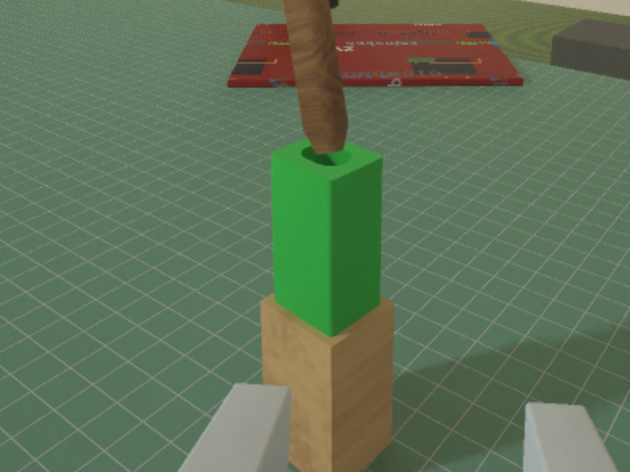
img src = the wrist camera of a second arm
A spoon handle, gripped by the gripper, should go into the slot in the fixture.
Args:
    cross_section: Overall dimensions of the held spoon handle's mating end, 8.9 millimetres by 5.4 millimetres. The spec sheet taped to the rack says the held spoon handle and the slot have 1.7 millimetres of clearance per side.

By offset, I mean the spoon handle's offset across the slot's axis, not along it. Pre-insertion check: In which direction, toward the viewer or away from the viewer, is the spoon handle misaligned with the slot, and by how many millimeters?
Toward the viewer, 36.3 mm
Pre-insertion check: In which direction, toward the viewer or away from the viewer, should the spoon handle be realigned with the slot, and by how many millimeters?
Away from the viewer, 36.3 mm
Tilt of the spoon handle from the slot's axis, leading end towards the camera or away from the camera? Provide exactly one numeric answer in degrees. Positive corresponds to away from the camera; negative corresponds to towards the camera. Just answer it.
-19
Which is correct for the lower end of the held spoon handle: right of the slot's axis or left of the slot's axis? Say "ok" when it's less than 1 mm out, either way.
ok
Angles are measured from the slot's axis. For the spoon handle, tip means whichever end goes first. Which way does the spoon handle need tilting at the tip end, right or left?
Left
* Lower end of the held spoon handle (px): [329, 151]
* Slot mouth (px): [326, 154]
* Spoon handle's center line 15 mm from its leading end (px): [315, 62]
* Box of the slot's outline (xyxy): [301, 144, 352, 165]
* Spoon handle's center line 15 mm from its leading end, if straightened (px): [329, 65]
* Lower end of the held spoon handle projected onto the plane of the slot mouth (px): [330, 244]
